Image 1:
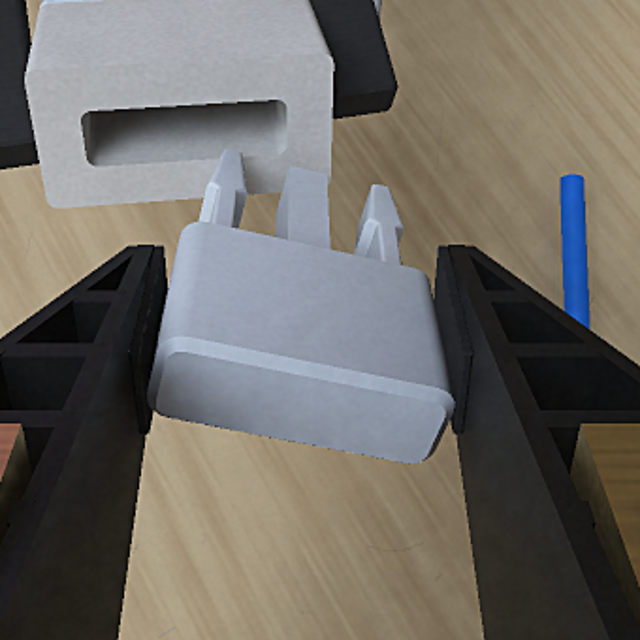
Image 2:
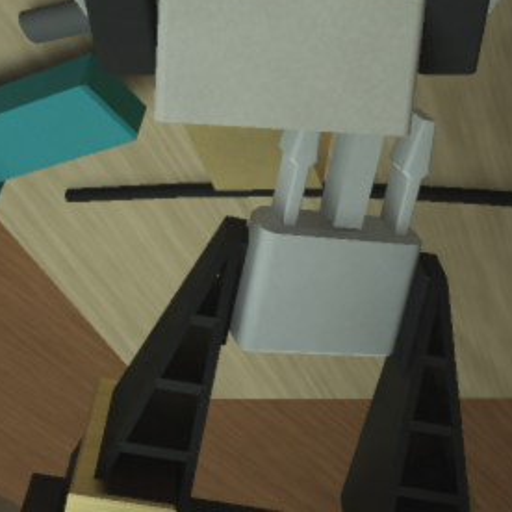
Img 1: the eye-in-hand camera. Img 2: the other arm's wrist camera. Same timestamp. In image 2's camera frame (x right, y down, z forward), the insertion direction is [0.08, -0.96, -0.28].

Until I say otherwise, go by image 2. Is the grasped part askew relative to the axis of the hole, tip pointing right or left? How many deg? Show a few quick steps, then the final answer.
Tip at (367, 107)
30 mm back along its center line: (326, 273)
If it were straight, that would be at (349, 271)
The difference has a component of 23.3 px left
At about 5.83 px/mm, that's 23.3 / 5.83 = 4.0 mm
Its back end leans asin(4.0 / 30) = 8° that way, so its tip points right
Answer: Right, 8 deg

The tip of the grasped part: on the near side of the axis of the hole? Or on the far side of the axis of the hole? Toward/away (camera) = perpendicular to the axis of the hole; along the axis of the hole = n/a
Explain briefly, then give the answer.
Image 2: tip at (367, 107), hole at (281, 107)
Image 1: tip at (301, 191), hole at (186, 133)
Let g be the gap along the axis, d the offset away from image 2's camera, and s the offset to the right in image 2
s ≈ 13.6 mm
In image 2 it looks -1.2 mm out along the axis: 0.95 g - 0.31 d + 0.01 s = -1.2
In image 1 it looks 8.8 mm out along the axis: 0.48 g + 0.87 d - 0.08 s = 8.8
Solving: g = 2.0 mm, d = 10.3 mm
Answer: Far side

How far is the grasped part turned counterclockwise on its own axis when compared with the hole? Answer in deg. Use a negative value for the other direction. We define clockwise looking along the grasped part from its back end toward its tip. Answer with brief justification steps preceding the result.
Across its tip, its midline runs from (302, 98) to (428, 115)
Matched to the hole, that would run from (299, 93) to (433, 120)
So it's rolled about 15° clockwise
Answer: -15

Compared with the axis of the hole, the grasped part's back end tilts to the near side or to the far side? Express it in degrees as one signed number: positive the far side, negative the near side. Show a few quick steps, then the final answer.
Tip at (367, 107)
30 mm back along its center line: (326, 273)
If it were straight, that would be at (349, 271)
The difference has a component of 5.7 px to the near side
At about 2.68 px/mm, that's 5.7 / 2.68 = 2.1 mm
Its back end leans asin(2.1 / 30) = 4° that way, so its tip points to the far side
Answer: -4

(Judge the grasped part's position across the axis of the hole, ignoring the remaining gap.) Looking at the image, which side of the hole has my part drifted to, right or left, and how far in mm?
Right, 13.6 mm

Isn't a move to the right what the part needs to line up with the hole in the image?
No

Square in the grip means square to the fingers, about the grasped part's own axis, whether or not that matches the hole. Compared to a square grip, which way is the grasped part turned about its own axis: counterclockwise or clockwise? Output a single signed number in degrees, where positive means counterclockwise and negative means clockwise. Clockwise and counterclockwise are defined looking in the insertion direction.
-15
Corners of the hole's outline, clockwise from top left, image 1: (79, 111), (287, 99), (287, 153), (87, 167)
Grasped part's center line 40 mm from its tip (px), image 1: (301, 389)
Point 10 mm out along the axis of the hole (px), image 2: (276, 167)
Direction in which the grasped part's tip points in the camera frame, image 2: [0.22, -0.95, -0.21]
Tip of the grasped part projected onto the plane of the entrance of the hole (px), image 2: (368, 96)
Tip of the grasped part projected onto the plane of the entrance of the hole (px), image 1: (299, 184)
